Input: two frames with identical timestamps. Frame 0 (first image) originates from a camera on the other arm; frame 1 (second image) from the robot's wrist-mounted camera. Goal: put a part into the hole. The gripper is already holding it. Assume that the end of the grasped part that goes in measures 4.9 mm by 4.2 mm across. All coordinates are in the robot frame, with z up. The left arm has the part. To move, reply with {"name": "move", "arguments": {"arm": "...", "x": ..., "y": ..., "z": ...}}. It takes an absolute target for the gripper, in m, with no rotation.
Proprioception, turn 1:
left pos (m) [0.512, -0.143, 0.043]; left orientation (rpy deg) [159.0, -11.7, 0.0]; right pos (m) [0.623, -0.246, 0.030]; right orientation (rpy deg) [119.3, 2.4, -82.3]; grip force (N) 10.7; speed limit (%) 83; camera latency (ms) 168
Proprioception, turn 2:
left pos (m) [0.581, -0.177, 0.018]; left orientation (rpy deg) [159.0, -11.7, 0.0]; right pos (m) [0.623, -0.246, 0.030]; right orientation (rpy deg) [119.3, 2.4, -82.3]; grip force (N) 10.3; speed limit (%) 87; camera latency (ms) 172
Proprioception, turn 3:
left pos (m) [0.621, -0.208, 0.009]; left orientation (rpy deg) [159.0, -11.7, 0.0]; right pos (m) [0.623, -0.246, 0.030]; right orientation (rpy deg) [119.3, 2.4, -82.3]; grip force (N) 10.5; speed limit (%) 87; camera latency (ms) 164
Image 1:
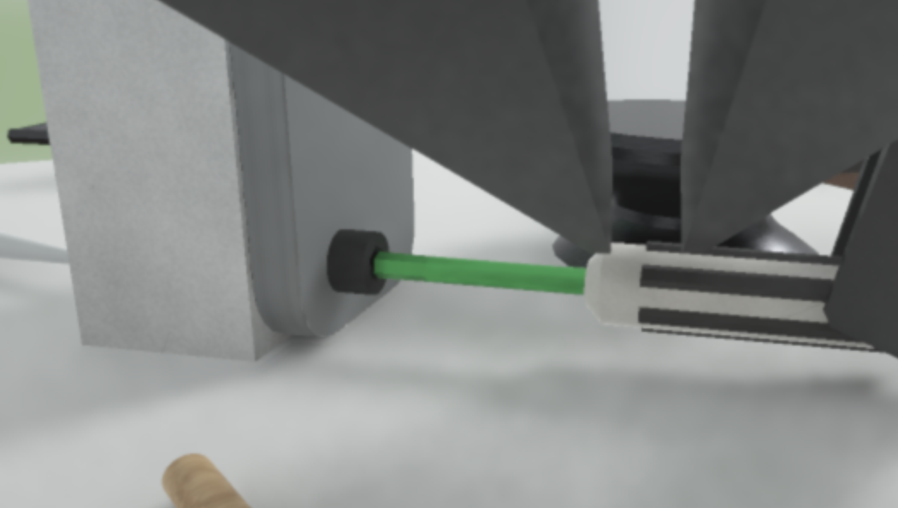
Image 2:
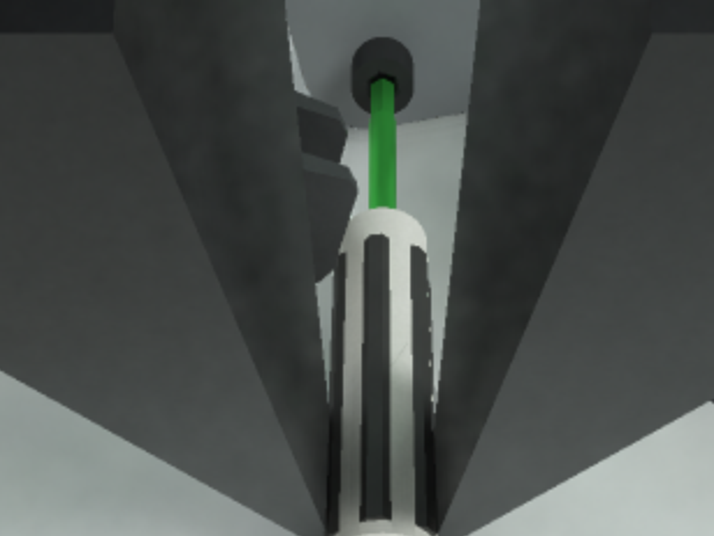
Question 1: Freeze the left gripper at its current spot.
{"name": "move", "arguments": {"arm": "left", "x": 0.621, "y": -0.208, "z": 0.009}}
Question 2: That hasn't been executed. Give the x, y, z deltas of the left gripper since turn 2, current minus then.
[0.040, -0.031, -0.009]
